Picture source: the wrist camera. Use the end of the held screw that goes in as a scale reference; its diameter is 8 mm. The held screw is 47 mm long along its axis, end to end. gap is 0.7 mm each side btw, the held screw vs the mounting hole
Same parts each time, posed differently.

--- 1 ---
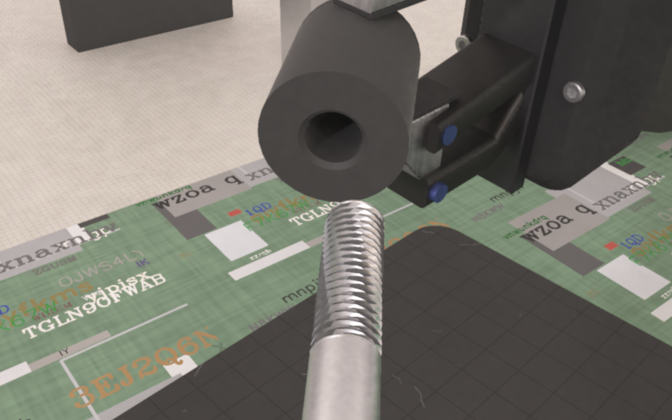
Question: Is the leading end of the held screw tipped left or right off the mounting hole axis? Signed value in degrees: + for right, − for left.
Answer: -5
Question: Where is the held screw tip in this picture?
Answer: (355, 222)
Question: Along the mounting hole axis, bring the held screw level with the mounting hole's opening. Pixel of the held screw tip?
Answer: (372, 139)

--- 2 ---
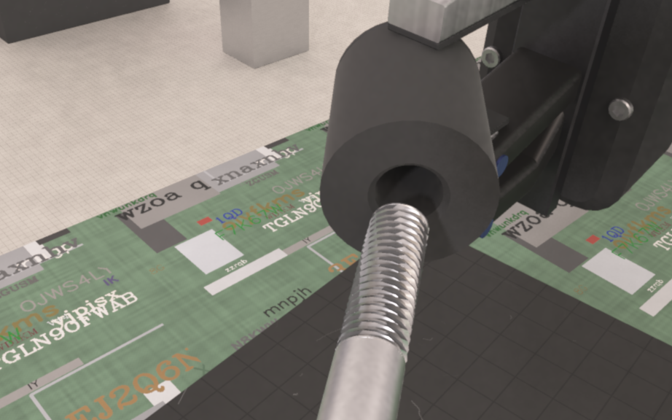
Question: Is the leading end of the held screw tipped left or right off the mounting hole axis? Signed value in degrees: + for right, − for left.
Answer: +8
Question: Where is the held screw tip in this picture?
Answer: (399, 224)
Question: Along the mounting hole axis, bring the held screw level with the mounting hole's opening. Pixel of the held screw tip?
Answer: (399, 209)

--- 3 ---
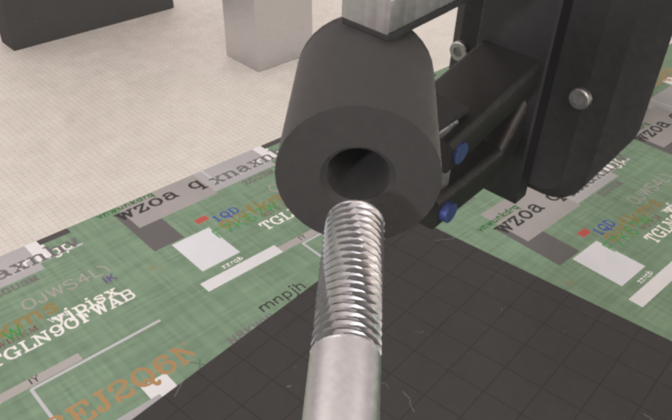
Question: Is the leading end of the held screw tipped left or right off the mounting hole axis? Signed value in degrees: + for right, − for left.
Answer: 0
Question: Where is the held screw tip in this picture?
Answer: (355, 222)
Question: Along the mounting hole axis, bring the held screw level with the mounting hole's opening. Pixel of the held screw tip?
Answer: (358, 178)

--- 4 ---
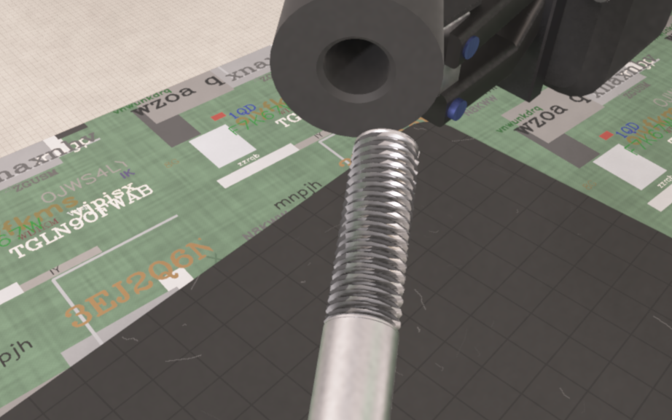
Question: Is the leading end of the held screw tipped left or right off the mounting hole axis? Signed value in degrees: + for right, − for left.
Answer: +2
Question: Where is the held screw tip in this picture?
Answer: (386, 147)
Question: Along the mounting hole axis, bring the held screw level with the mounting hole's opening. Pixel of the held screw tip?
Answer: (393, 59)

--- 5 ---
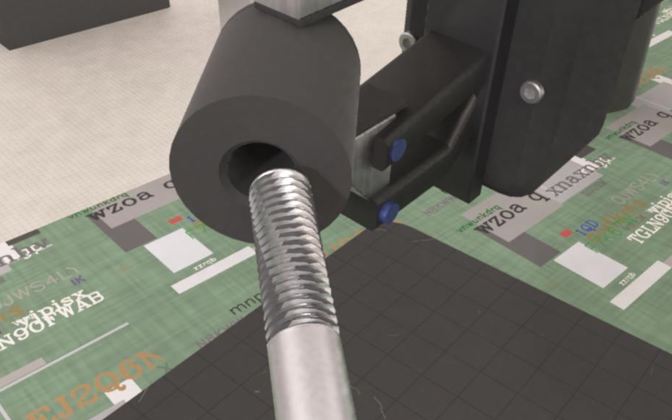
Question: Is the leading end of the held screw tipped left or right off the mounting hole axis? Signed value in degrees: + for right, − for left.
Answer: -15
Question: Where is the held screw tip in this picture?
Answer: (279, 189)
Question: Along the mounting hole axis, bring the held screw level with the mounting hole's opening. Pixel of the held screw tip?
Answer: (282, 173)

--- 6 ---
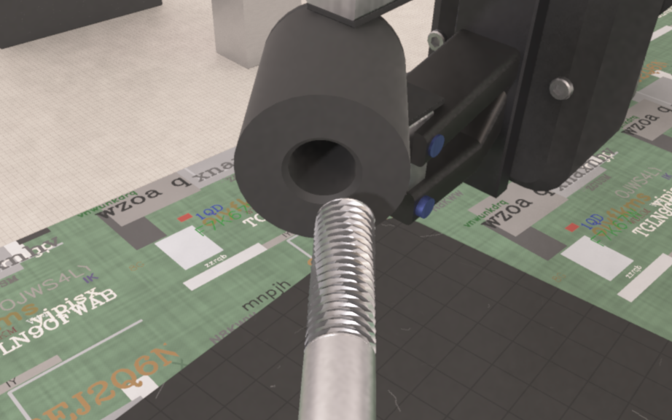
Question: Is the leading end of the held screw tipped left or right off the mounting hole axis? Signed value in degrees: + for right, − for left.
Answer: -1
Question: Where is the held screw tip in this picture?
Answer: (345, 219)
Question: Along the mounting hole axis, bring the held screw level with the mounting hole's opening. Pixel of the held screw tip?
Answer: (346, 194)

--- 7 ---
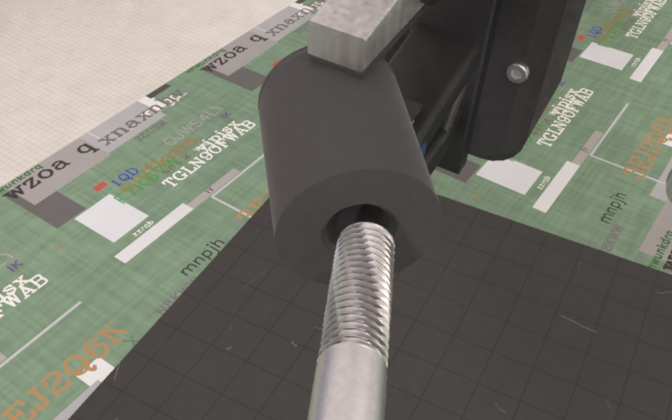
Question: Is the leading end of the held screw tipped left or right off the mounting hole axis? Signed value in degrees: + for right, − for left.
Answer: +12
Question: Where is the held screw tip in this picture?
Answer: (365, 244)
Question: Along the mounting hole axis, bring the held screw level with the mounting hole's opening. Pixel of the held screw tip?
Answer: (360, 221)

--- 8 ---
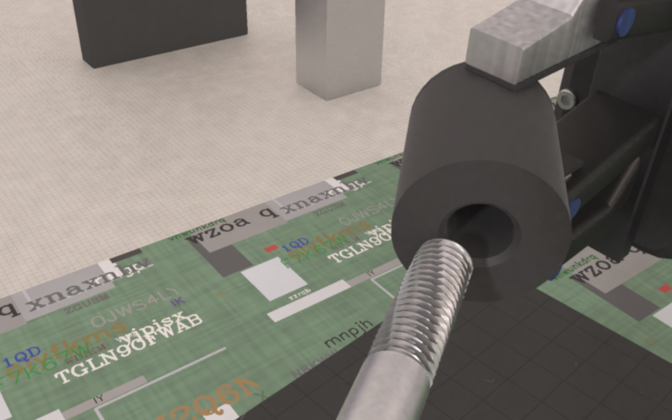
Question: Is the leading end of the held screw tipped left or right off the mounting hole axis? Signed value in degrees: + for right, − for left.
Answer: +11
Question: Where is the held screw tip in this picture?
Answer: (444, 261)
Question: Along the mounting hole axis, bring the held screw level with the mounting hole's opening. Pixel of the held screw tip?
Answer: (445, 247)
